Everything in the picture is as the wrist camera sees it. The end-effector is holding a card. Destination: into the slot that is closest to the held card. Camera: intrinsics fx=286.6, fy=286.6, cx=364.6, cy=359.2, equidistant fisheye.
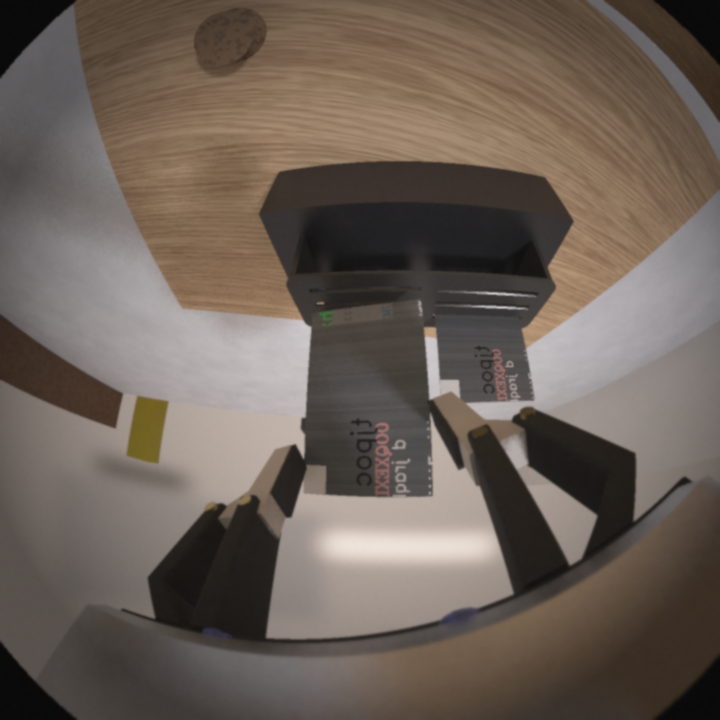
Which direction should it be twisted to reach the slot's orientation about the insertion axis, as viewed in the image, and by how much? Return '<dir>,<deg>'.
clockwise,9.1
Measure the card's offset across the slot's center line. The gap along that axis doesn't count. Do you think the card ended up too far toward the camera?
Yes
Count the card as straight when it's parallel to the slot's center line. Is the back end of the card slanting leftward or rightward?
It slants rightward.
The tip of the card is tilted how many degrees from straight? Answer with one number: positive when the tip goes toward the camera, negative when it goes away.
+3.1°
